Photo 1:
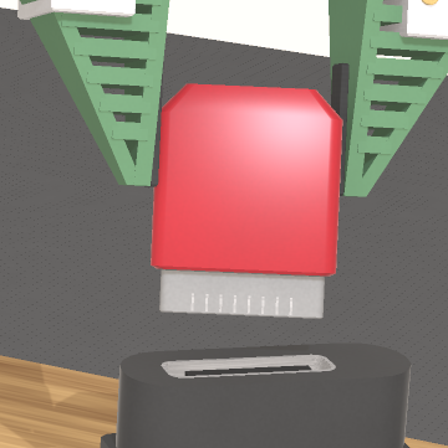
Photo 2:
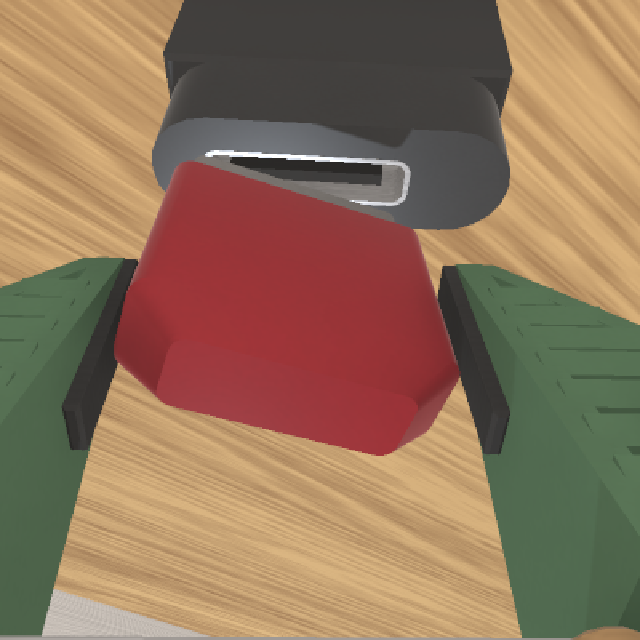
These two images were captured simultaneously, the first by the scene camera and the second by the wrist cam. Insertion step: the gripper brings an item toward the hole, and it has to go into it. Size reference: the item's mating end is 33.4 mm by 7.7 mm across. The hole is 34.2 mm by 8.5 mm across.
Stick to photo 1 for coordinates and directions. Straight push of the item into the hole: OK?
Not yet. Swing the item's back end 17 degrees to the near side, pivoting on its leading end. Turn it 18 degrees counterclockwise, as seen from its back end. Shift the item 2 mm right and 2 mm to the near side. Then push it straight in.

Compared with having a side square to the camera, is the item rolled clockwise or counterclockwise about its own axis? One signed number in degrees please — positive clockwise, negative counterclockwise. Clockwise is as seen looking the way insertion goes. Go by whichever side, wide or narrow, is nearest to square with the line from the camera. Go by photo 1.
-1

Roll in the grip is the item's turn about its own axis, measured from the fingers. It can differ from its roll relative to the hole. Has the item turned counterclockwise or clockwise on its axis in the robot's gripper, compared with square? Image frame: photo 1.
clockwise

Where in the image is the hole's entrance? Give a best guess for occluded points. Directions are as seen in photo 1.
(248, 366)

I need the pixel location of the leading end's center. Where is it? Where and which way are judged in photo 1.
(240, 314)

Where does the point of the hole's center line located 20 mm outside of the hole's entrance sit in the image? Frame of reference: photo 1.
(255, 273)

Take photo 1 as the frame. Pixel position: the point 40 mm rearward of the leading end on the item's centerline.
(249, 120)

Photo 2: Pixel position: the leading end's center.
(292, 204)

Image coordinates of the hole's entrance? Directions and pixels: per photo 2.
(305, 179)

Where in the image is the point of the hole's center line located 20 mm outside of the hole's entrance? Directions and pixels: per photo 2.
(296, 261)

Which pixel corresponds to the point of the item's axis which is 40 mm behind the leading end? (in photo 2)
(289, 360)

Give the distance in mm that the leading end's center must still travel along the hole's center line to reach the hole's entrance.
10 mm

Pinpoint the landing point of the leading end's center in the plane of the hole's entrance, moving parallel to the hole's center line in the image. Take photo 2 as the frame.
(297, 165)

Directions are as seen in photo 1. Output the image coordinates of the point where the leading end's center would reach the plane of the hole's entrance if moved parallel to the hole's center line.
(237, 361)
